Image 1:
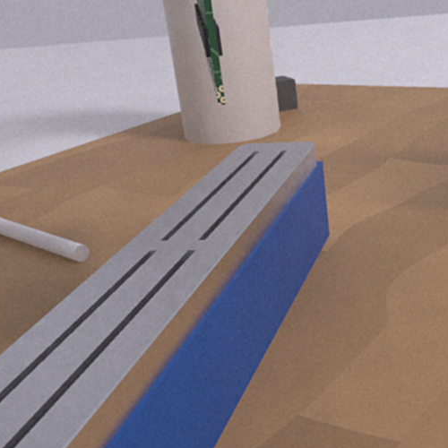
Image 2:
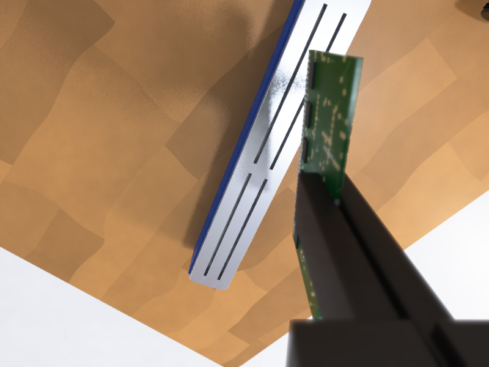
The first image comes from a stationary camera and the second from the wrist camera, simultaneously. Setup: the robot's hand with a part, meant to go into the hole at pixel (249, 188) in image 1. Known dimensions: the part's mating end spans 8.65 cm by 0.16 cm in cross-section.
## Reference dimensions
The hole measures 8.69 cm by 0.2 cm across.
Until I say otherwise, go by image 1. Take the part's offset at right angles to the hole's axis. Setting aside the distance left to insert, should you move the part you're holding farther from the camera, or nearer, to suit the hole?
Farther

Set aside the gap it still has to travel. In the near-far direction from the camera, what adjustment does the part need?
Move it farther from the camera.

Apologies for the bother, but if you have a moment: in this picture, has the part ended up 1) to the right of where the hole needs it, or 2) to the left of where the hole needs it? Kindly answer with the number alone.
2

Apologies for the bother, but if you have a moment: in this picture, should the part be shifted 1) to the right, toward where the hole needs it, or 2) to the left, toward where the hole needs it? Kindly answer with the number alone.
1

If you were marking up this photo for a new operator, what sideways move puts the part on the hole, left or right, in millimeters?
Right, 5.9 mm
